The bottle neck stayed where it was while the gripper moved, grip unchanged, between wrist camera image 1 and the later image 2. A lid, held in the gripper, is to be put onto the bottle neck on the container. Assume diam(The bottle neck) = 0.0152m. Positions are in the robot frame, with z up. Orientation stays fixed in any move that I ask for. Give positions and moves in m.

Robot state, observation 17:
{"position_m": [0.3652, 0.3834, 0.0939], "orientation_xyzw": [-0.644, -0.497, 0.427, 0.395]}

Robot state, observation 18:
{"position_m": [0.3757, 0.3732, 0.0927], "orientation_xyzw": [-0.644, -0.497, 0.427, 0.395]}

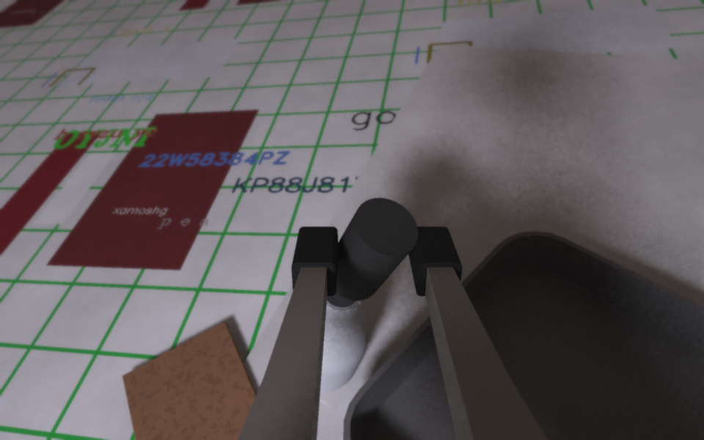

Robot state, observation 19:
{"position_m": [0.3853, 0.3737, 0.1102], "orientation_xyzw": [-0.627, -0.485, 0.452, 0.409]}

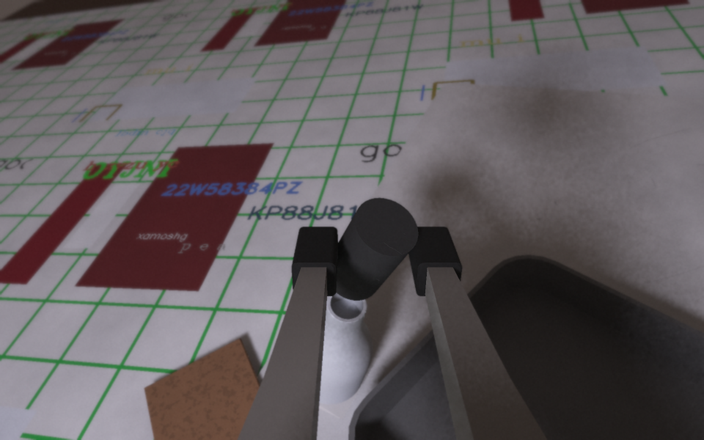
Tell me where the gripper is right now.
[0.3853, 0.3737, 0.1102]
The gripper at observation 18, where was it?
[0.3757, 0.3732, 0.0927]
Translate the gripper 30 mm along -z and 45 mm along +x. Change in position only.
[0.0450, 0.0000, -0.0300]
